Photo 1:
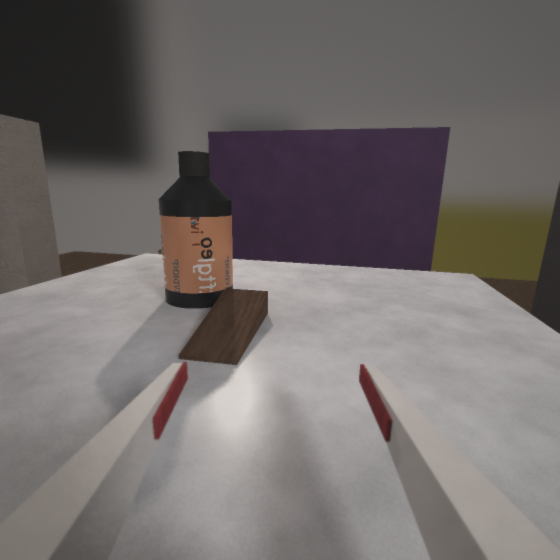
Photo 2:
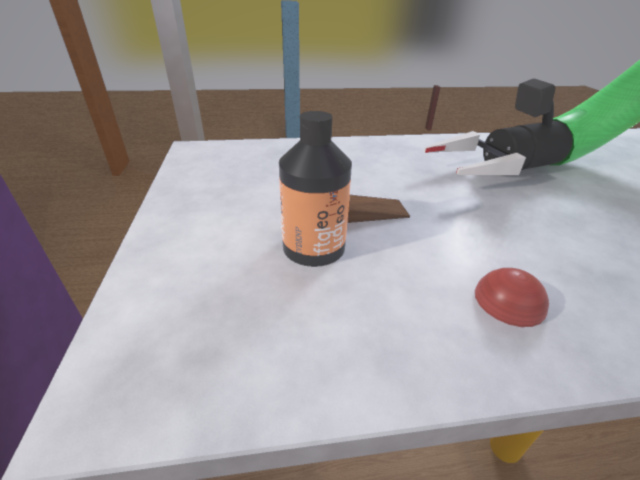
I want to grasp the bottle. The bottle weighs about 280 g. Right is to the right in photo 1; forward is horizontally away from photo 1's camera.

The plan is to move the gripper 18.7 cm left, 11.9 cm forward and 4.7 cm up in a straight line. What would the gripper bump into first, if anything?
Nothing
